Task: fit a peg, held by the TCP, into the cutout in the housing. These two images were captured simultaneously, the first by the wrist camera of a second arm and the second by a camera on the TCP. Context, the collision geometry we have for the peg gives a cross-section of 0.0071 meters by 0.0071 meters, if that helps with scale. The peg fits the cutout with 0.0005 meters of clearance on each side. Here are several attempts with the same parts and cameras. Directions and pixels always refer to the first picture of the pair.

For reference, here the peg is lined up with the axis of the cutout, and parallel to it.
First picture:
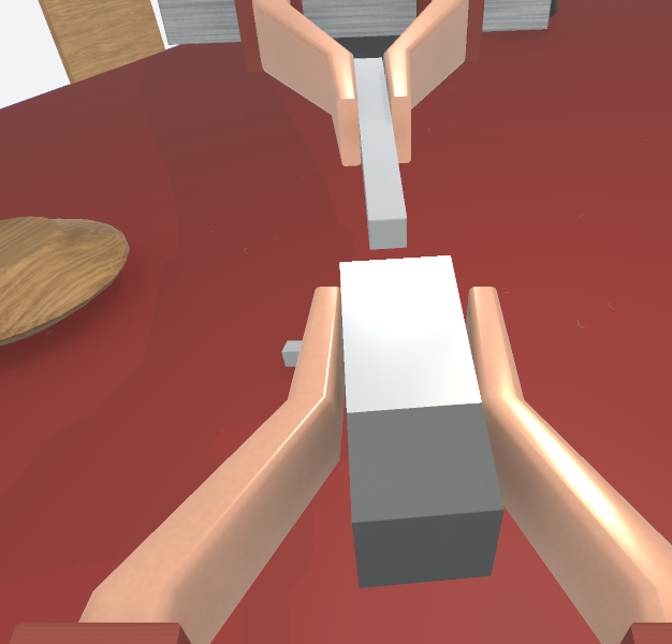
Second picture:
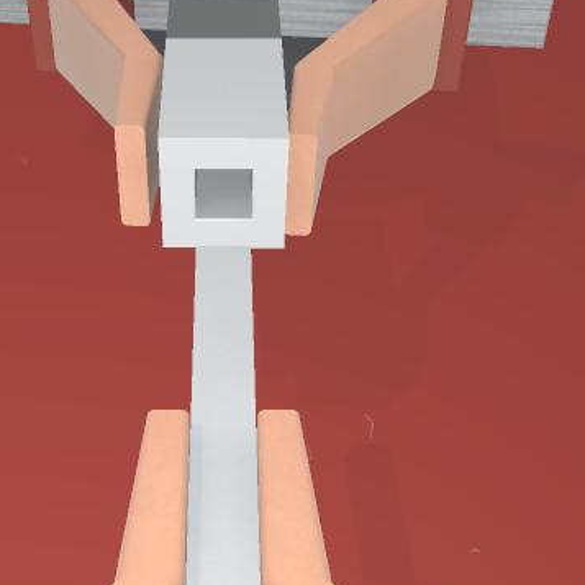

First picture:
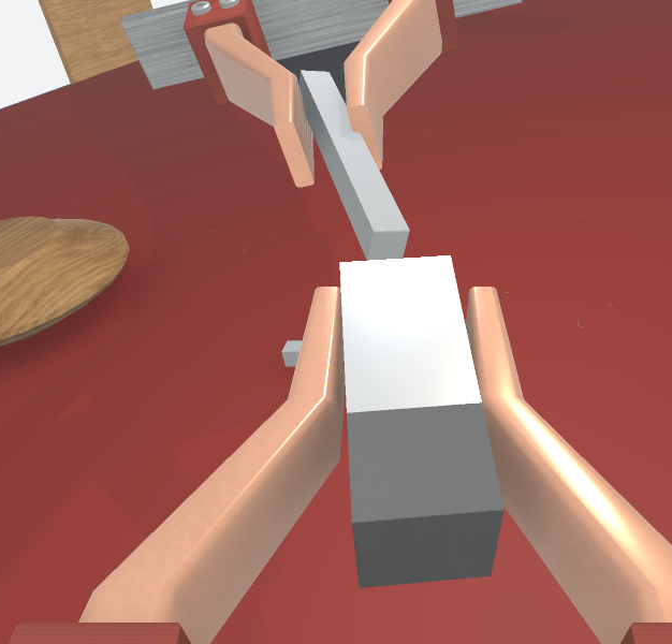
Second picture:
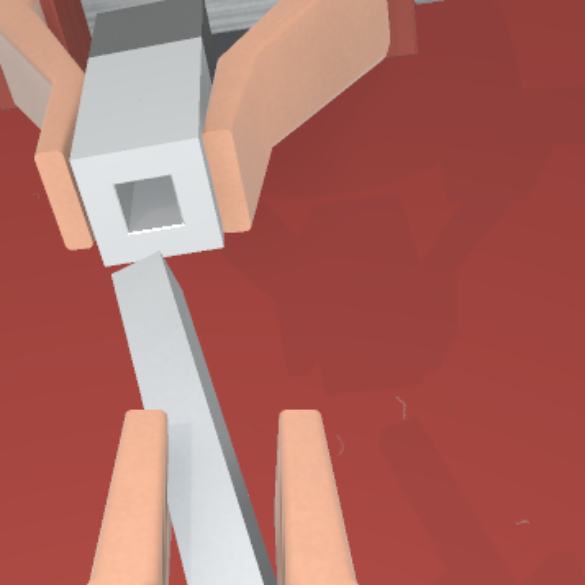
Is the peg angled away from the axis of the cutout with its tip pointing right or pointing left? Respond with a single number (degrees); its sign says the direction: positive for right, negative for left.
12
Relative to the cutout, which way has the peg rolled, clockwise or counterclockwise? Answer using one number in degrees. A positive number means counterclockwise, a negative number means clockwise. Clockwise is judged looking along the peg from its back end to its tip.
12
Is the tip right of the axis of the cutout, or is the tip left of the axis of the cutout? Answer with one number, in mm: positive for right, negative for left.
0
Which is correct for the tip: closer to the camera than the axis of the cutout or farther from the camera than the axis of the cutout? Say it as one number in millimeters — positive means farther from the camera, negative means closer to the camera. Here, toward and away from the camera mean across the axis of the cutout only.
2
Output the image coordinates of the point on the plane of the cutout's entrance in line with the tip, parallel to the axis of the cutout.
[395, 305]
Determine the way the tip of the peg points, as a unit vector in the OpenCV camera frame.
[0.31, 0.69, -0.66]

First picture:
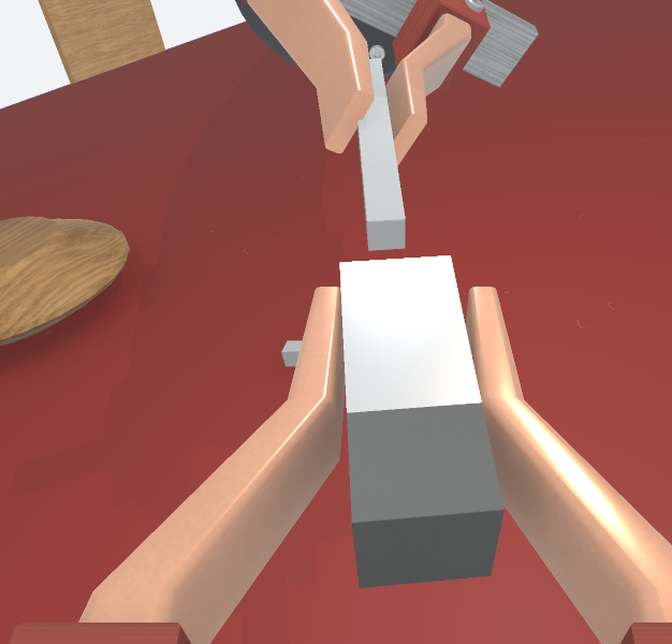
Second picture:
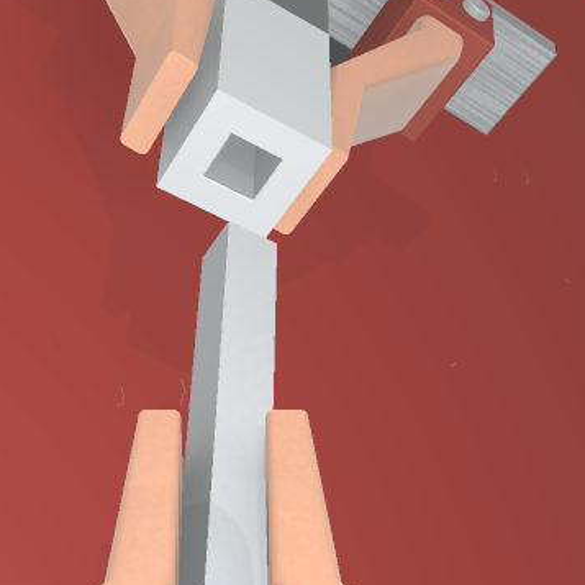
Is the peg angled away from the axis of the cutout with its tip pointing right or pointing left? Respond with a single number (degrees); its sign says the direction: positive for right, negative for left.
0
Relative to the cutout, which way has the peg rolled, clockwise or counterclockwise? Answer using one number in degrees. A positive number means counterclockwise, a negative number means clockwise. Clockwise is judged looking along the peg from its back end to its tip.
0
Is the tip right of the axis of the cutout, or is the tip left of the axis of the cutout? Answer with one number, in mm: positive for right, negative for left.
0
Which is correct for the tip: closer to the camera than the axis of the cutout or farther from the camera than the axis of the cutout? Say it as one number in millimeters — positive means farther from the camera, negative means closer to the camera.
0
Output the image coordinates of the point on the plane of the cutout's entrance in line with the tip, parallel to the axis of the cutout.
[394, 299]
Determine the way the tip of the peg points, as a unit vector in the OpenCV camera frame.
[0.09, 0.72, -0.69]

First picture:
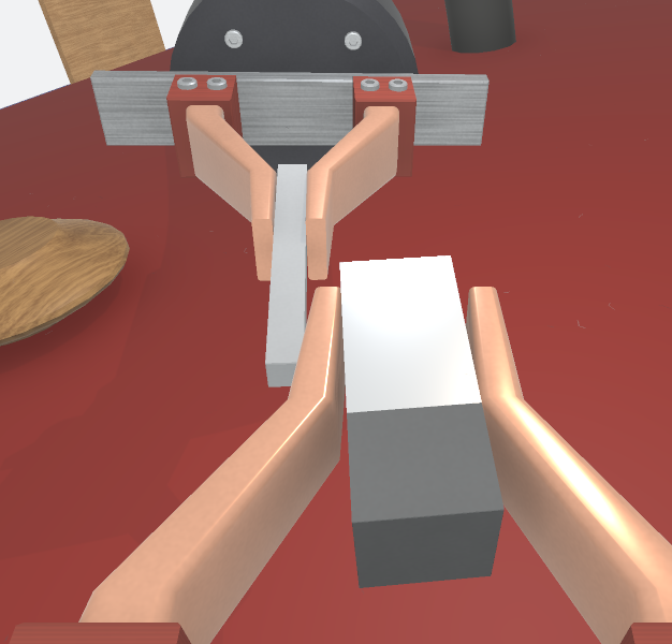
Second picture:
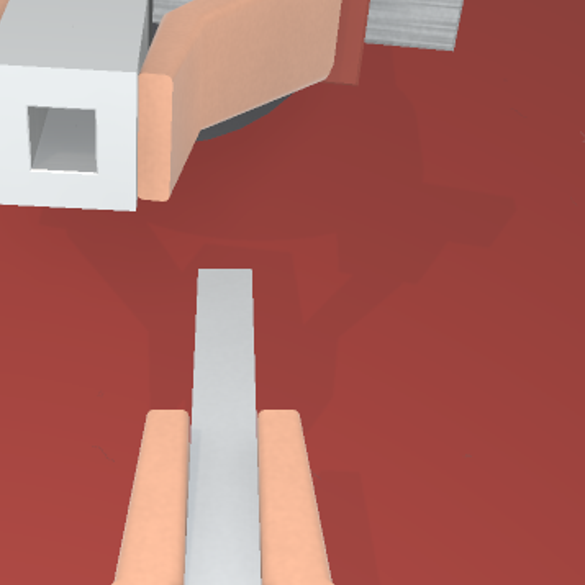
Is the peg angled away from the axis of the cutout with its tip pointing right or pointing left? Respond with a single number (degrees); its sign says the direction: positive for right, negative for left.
-1
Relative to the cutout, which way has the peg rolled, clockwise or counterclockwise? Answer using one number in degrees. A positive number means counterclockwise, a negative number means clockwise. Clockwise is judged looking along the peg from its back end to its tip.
3
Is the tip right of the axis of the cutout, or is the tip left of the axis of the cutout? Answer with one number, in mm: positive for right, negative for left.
-20
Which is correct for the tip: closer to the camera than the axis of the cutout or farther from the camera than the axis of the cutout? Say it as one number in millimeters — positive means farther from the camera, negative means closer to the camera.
21
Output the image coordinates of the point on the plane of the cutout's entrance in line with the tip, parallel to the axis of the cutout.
[285, 380]
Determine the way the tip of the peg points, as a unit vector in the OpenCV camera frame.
[0.08, 0.73, -0.68]
